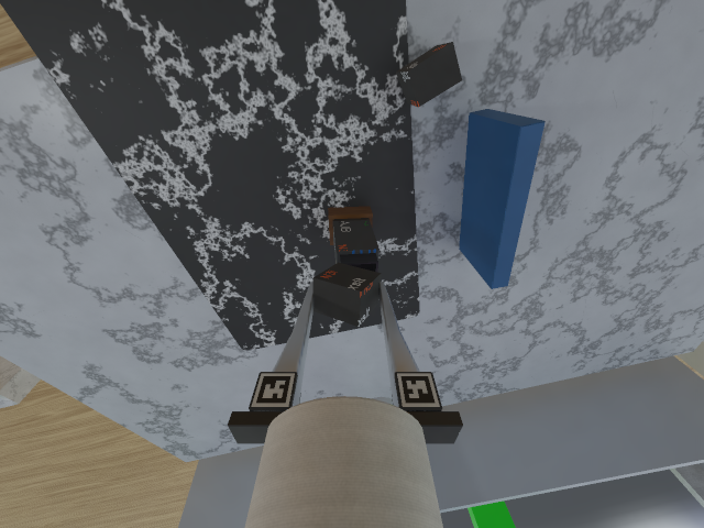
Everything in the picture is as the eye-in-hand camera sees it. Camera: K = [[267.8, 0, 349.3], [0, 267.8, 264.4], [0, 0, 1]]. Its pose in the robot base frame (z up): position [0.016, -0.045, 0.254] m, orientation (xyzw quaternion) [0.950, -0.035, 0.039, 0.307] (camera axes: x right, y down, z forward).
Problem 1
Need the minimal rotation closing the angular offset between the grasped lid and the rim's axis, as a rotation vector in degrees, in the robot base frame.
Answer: [16, 32, 0]
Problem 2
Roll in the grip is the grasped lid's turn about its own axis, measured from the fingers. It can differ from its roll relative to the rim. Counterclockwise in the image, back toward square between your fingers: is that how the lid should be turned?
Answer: Yes
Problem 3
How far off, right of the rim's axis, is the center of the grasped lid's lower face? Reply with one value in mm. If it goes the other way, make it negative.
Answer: -2.7
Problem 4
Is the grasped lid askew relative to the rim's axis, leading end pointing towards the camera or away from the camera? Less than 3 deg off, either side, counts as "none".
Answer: away
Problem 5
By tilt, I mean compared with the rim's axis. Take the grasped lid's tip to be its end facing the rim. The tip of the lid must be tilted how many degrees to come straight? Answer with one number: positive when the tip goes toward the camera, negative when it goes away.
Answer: +21.9°
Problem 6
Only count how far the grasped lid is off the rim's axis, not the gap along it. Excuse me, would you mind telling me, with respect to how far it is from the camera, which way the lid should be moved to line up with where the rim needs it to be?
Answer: Farther from the camera
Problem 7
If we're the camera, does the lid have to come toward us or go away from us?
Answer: away from us
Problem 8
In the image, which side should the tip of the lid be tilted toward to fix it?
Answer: Left
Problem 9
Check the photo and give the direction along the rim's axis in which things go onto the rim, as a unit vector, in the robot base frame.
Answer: [0.00, 0.00, -1.00]
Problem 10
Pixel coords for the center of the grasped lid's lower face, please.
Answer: (357, 283)
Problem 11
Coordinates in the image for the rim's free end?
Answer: (359, 273)
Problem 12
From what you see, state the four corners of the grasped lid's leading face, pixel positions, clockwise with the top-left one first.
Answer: (338, 262), (381, 273), (378, 304), (336, 292)
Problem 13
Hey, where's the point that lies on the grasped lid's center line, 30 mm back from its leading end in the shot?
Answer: (337, 300)
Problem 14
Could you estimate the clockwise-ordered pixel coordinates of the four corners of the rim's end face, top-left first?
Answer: (341, 264), (378, 262), (377, 281), (341, 283)
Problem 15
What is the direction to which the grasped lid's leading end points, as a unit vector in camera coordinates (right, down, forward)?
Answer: [0.45, -0.31, 0.84]
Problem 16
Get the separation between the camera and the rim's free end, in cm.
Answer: 21.0 cm
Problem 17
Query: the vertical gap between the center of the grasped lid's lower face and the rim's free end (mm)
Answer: 17.7 mm
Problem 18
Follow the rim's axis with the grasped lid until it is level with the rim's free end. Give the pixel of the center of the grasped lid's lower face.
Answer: (355, 268)
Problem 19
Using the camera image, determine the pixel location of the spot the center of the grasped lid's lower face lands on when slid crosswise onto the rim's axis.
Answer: (362, 287)
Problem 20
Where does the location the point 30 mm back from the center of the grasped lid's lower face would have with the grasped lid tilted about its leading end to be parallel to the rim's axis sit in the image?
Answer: (363, 313)
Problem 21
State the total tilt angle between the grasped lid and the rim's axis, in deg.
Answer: 35.7 deg
